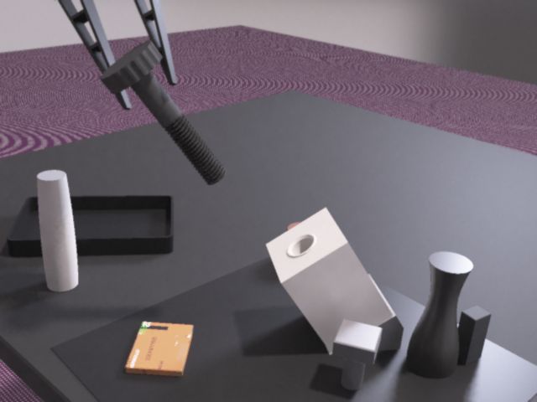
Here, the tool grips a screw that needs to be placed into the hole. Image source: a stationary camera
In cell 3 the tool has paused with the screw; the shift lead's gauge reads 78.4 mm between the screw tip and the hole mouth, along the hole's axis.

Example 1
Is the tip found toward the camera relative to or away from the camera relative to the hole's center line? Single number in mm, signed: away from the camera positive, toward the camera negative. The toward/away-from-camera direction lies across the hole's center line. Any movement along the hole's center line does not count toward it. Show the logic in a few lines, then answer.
Tip at (217, 177), hole at (301, 244)
Gap along the axis ≈ 78.4 mm
Pushed straight in, it lands at (264, 244)
Its miss has a component of 21.5 px away from the camera
Scale that way ≈ 0.6 px/mm
Offset = 21.5 / 0.6 = 35.8 mm
=> 35.8
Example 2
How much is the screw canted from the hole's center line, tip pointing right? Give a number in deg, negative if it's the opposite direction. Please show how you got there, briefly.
Tip at (217, 177)
50 mm back along its center line: (181, 131)
If it were straight, that would be at (183, 130)
The difference has a component of 2.5 px left
At about 1.25 px/mm, that's 2.5 / 1.25 = 2.0 mm
Its back end leans asin(2.0 / 50) = 2° that way, so its tip points right
=> 2
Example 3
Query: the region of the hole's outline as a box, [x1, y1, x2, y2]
[290, 236, 311, 253]
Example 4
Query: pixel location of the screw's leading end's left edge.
(208, 184)
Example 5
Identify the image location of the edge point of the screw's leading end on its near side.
(219, 181)
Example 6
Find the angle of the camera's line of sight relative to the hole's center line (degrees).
58
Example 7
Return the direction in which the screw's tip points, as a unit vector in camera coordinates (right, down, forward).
[0.53, 0.72, 0.44]
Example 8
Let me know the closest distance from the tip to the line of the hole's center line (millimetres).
44.5
